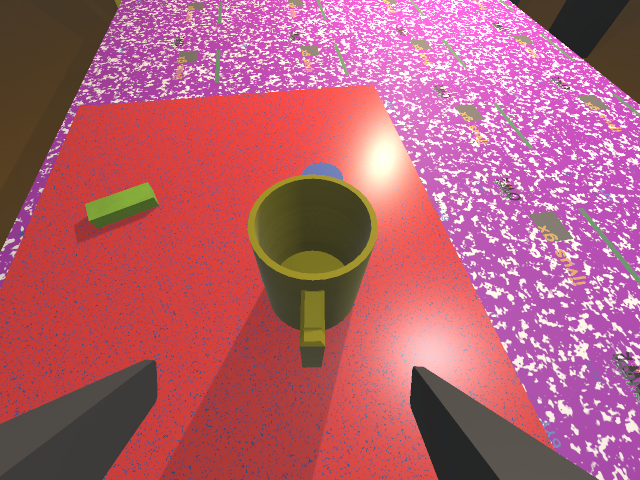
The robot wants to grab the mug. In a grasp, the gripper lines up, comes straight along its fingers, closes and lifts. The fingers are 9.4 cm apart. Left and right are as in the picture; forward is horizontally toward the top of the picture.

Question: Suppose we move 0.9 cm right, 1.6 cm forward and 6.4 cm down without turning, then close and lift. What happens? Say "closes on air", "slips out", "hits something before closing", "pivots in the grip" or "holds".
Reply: holds

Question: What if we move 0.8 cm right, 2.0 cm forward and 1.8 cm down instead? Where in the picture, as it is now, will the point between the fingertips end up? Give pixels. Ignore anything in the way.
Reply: [307, 338]

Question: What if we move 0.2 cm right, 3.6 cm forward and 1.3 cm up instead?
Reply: [292, 277]
